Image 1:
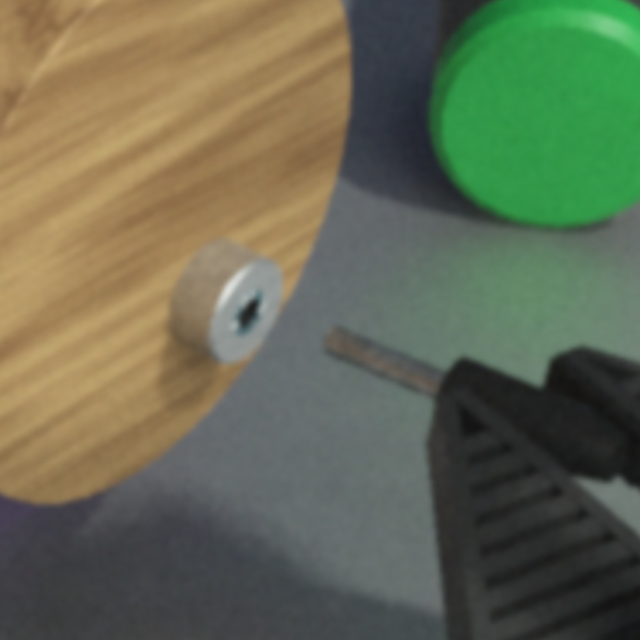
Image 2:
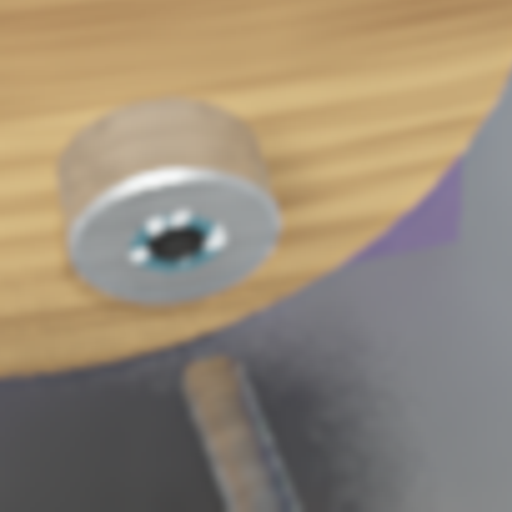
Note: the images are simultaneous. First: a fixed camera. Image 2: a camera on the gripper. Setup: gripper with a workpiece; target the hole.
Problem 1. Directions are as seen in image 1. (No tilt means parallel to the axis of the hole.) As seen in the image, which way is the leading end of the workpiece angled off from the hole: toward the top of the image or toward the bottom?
bottom
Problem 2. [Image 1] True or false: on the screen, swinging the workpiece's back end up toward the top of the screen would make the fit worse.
True
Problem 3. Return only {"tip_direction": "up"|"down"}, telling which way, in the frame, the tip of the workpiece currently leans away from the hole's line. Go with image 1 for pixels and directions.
{"tip_direction": "down"}
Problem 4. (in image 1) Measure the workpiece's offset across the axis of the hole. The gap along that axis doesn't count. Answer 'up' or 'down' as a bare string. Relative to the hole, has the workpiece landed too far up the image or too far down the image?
up
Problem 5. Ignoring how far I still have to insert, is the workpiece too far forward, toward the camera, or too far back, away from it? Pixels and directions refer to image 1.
It's too far forward.
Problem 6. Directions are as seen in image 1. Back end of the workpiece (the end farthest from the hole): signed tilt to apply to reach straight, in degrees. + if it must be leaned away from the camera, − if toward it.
-5°
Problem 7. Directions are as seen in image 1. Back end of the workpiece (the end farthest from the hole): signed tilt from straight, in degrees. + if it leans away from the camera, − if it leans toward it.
5°
